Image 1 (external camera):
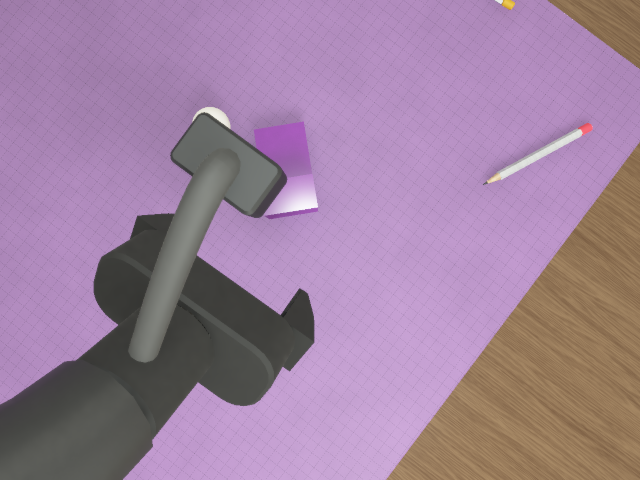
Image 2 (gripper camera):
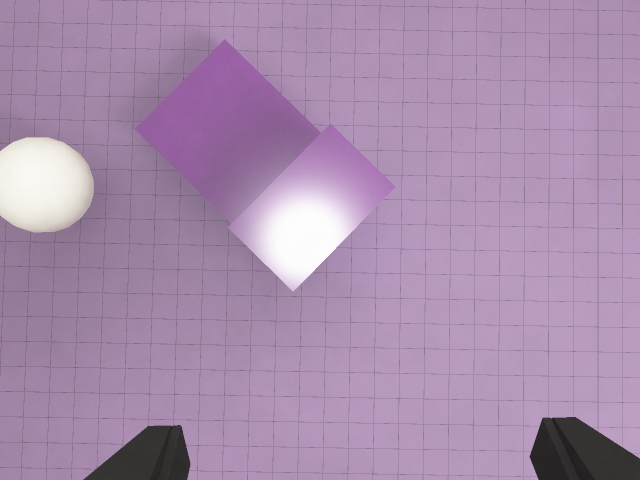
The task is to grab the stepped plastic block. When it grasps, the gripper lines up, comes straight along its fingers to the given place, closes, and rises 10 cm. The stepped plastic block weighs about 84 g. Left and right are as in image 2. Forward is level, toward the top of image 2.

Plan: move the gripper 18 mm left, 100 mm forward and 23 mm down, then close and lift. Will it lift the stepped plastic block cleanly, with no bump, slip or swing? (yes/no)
no

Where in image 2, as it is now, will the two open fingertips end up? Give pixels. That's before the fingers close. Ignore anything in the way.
(149, 77) and (439, 72)

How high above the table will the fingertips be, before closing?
55 mm
